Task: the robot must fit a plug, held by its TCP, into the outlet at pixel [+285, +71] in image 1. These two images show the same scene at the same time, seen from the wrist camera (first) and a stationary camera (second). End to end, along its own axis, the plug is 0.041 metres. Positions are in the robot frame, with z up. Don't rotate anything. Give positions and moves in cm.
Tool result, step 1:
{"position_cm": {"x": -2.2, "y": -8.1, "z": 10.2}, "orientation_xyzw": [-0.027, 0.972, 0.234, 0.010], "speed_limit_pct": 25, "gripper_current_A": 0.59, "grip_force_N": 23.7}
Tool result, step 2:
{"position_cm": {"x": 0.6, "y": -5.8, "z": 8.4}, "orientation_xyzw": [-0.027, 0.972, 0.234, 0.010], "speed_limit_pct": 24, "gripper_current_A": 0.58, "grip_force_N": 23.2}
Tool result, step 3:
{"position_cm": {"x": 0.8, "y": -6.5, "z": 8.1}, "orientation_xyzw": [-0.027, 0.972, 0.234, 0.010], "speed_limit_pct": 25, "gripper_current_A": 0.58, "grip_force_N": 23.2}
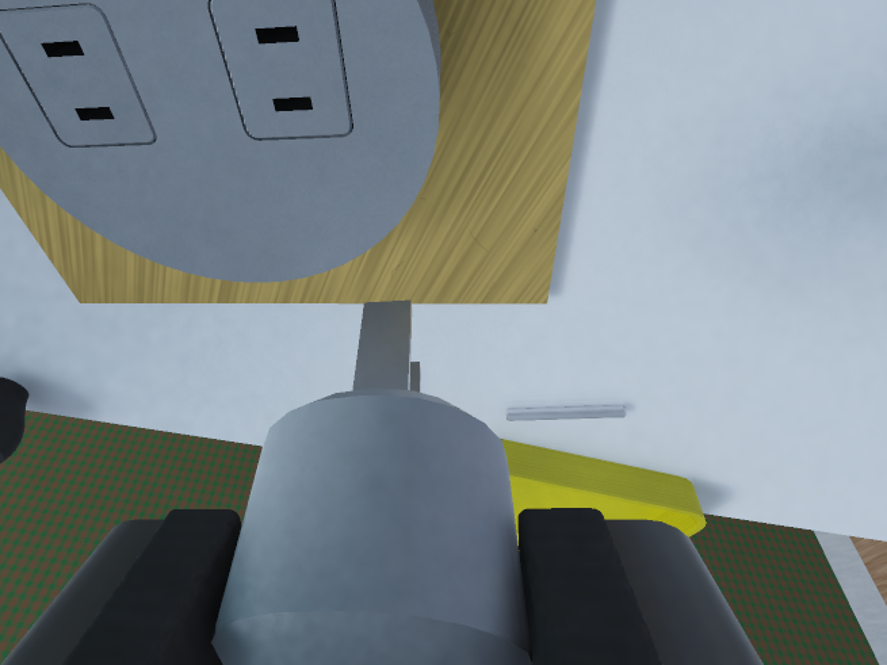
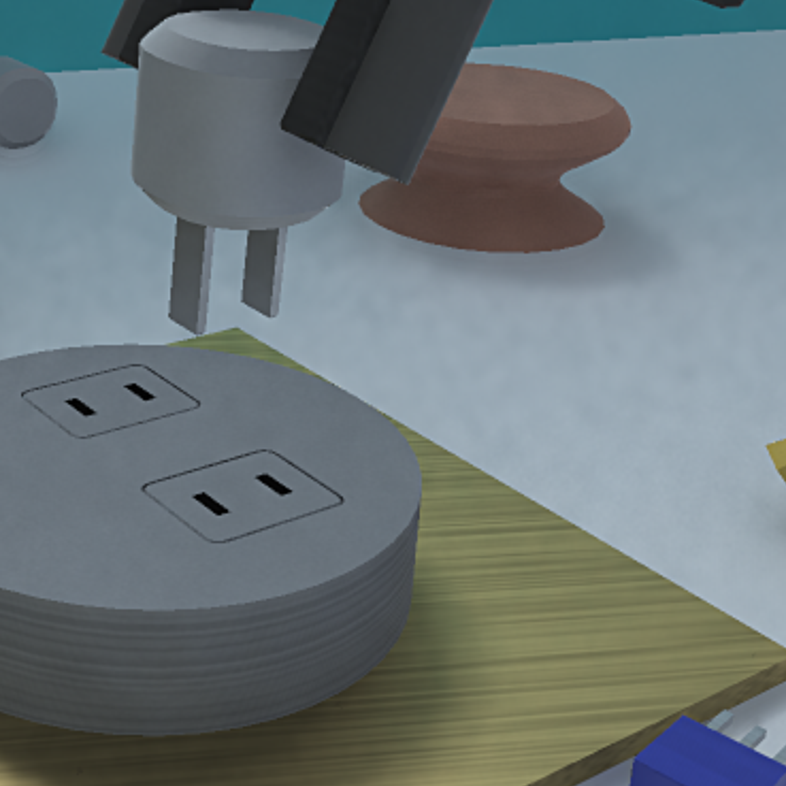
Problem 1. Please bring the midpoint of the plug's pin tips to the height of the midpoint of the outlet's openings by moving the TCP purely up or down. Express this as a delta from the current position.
{"x": 0.0, "y": 0.0, "z": -4.3}

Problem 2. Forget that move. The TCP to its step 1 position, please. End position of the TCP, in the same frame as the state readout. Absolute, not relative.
{"x": -2.2, "y": -8.1, "z": 10.2}

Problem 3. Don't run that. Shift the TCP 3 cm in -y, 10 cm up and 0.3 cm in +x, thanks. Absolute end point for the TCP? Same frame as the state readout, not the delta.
{"x": 1.1, "y": -9.5, "z": 18.1}
